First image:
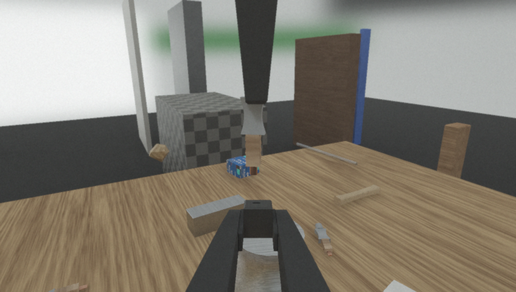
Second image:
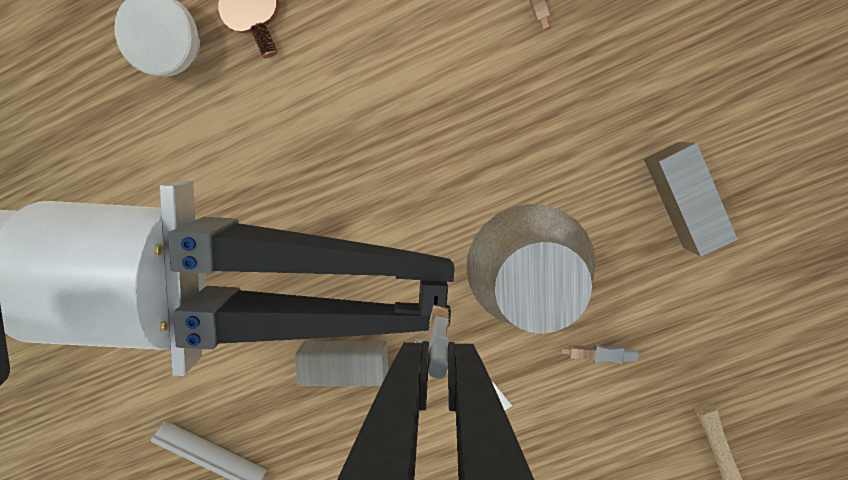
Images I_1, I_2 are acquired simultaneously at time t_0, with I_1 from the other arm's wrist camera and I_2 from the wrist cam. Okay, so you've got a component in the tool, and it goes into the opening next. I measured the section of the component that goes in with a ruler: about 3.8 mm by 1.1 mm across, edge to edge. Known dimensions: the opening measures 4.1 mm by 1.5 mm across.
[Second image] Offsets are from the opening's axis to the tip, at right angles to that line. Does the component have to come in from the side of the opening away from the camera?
No

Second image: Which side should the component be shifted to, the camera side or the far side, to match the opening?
The far side, 1 mm.

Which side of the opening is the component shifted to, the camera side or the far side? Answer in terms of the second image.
The camera side, 1 mm.

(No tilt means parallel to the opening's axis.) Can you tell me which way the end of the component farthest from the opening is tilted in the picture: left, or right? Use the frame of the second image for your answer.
Left

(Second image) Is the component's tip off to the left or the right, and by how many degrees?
The right, 5.2°

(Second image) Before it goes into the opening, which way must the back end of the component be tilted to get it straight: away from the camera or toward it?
The back end must be tilted 1.7° away from the camera.

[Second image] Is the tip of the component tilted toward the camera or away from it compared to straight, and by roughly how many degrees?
Away from the camera, 1.7°

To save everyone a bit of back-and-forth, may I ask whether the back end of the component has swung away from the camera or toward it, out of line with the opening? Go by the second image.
Toward
